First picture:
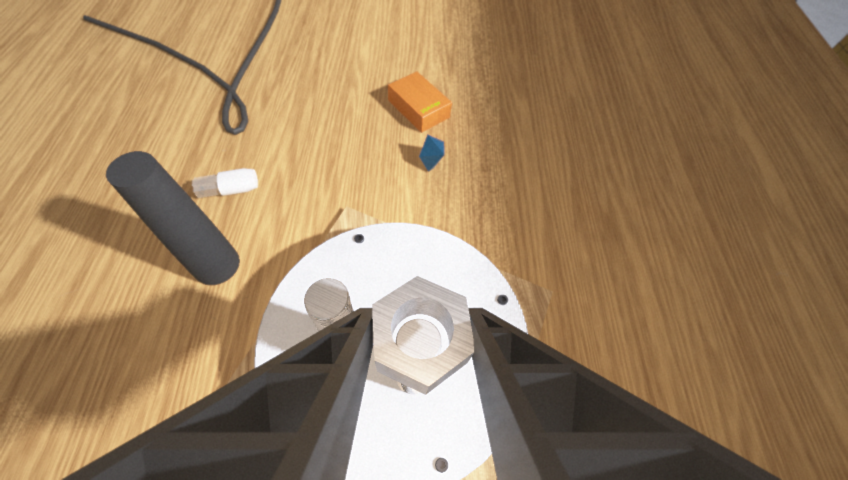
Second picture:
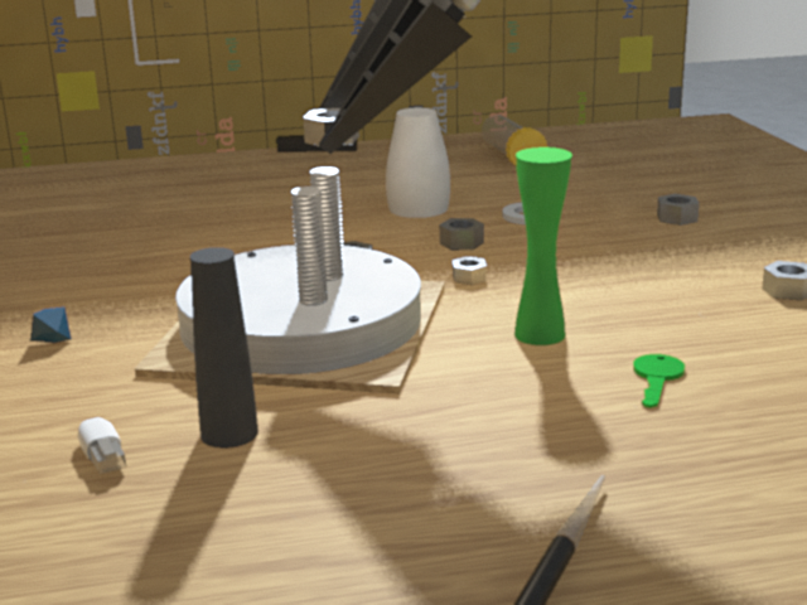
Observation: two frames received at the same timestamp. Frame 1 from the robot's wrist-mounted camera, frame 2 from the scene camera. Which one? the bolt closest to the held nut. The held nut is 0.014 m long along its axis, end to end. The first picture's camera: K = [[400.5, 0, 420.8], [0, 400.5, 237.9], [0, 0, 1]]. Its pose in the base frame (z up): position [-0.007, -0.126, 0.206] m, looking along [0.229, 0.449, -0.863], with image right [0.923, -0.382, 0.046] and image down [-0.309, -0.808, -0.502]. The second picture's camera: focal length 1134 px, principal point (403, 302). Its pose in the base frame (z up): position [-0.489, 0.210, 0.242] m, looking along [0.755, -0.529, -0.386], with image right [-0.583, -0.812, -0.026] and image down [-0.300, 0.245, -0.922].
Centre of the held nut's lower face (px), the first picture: (420, 341)
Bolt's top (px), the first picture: (418, 340)
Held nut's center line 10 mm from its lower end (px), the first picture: (421, 331)
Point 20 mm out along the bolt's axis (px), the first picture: (421, 321)
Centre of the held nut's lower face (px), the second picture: (332, 139)
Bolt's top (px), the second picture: (324, 171)
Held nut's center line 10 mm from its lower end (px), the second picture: (331, 121)
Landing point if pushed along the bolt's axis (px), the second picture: (333, 170)
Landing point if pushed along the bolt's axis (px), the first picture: (417, 355)
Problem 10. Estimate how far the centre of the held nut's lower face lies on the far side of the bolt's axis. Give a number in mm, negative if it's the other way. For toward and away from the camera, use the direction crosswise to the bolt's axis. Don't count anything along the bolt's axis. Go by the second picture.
0.5
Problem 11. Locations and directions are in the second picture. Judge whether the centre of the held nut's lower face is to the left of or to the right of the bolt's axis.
Right
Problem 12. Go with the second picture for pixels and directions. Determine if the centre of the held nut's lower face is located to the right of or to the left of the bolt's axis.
Right
